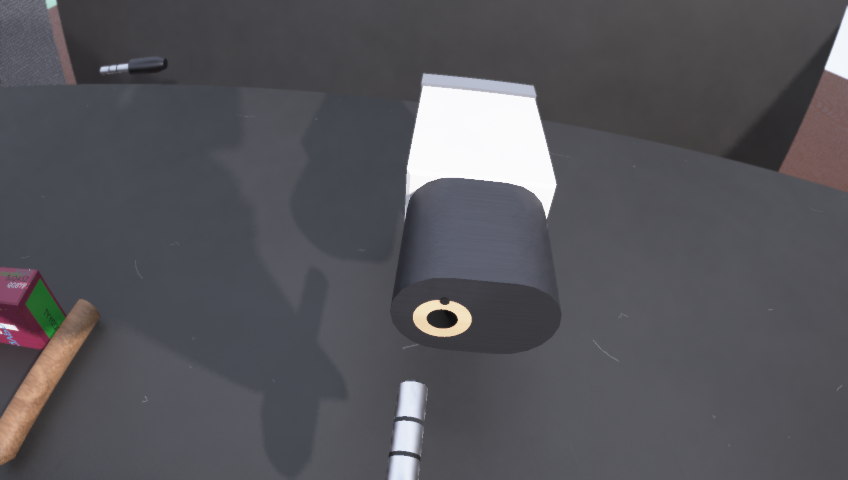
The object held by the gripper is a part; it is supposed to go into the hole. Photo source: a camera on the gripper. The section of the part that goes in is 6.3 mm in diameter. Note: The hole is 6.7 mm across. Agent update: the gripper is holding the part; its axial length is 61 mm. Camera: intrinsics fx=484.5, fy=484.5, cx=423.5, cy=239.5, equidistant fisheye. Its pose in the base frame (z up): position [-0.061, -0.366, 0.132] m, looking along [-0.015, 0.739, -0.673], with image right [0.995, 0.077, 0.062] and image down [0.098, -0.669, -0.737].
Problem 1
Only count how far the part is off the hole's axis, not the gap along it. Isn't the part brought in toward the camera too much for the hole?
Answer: No

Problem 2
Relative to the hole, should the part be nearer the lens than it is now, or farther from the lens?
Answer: Nearer

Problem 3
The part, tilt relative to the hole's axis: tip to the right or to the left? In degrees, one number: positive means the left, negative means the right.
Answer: -1

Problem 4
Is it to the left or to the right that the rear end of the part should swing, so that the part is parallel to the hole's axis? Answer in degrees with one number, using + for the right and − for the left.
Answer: +1

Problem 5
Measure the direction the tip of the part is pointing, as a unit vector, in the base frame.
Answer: [0.01, 1.00, 0.08]

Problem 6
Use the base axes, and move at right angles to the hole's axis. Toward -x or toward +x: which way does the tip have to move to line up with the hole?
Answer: +x

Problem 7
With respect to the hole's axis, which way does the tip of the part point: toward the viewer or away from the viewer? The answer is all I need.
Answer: toward

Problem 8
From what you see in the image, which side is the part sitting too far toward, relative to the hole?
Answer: The left

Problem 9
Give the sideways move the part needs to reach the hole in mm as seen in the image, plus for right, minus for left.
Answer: +4.9 mm

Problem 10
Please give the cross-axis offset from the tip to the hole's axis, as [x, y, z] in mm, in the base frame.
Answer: [4.7, 0.0, 10.2]

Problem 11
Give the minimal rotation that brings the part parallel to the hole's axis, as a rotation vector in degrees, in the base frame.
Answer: [-5, 0, 1]
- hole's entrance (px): (442, 319)
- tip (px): (413, 384)
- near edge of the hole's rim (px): (443, 309)
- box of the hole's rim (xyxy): [426, 309, 457, 328]
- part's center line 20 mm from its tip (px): (402, 472)
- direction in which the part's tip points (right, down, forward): [0.10, -0.72, 0.68]
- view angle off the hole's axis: 51°

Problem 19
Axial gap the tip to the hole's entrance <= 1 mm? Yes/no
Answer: no
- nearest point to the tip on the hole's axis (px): (439, 360)
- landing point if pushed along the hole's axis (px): (417, 344)
